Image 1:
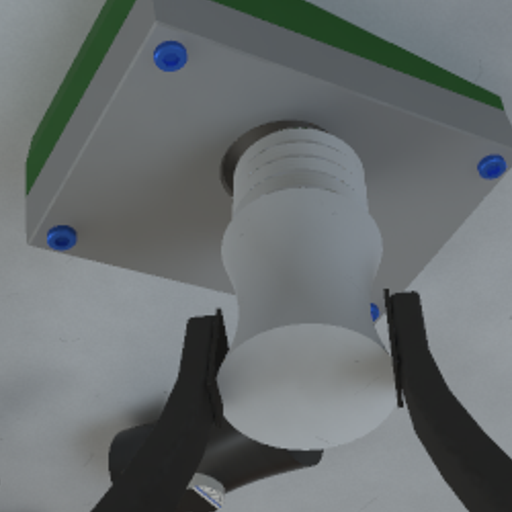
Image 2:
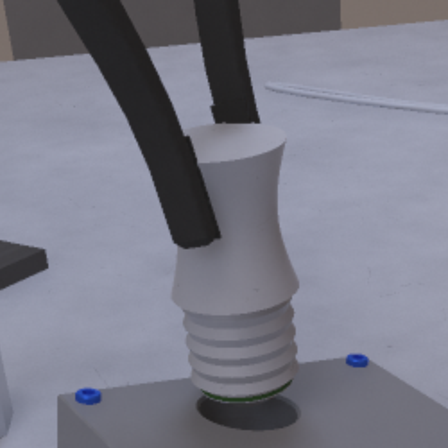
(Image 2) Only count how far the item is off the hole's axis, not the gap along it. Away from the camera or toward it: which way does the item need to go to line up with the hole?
toward

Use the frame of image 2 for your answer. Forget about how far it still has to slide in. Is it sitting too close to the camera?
No

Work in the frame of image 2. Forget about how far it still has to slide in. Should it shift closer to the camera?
Yes

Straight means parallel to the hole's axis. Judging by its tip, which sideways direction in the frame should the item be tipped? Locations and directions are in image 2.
Left

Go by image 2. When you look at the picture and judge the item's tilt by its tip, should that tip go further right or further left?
The tip should go further left.

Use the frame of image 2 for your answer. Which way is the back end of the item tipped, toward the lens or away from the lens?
Toward the lens
